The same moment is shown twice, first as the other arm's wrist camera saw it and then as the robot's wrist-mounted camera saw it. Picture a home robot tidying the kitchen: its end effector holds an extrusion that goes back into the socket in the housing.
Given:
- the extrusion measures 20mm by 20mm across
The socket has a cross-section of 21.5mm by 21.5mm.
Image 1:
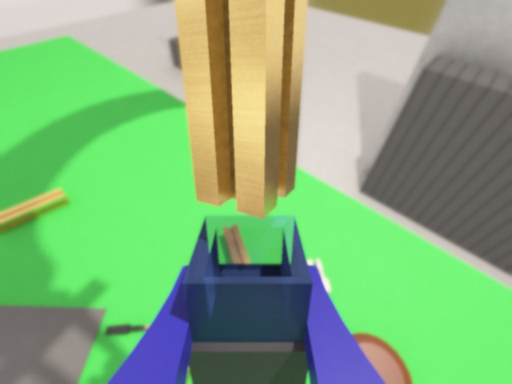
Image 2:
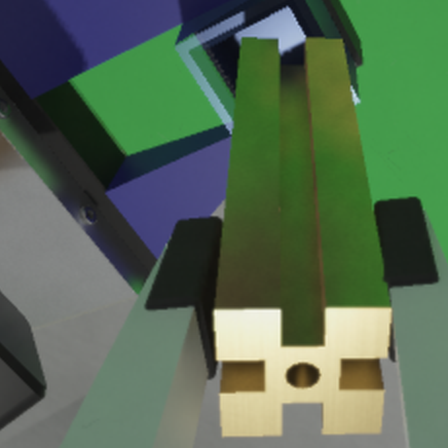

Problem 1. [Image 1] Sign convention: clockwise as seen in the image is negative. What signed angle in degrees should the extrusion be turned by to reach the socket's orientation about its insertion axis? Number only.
29
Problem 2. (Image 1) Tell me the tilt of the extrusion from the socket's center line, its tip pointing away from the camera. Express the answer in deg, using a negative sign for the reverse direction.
-2
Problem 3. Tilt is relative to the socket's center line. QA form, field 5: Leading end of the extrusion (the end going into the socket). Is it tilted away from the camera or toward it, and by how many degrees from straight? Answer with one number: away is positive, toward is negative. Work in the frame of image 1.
-2°
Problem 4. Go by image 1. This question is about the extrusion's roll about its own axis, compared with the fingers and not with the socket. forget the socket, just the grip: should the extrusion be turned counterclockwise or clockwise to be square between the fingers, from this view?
counterclockwise
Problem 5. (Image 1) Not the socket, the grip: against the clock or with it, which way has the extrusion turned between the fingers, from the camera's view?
with
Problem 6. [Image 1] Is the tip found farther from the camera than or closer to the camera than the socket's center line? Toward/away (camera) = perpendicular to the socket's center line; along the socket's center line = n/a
Farther
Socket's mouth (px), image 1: x=248, y=242
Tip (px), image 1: x=248, y=194
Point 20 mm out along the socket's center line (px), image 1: x=247, y=176
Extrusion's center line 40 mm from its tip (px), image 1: x=245, y=24
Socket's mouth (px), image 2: x=269, y=74
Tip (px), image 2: x=292, y=85
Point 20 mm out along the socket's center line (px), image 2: x=265, y=115
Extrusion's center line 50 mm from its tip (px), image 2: x=296, y=212
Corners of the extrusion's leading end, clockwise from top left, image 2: x=241, y=37, x=342, y=38, x=339, y=130, x=244, y=129
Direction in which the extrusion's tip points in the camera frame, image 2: [-0.07, -0.56, 0.83]
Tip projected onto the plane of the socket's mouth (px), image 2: x=293, y=62
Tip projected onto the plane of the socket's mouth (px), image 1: x=248, y=230
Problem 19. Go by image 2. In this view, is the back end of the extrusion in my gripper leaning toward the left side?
No
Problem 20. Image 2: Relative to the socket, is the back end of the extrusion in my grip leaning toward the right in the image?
Yes
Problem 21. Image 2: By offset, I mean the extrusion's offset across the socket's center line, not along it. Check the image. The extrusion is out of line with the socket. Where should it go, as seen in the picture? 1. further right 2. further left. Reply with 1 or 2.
2
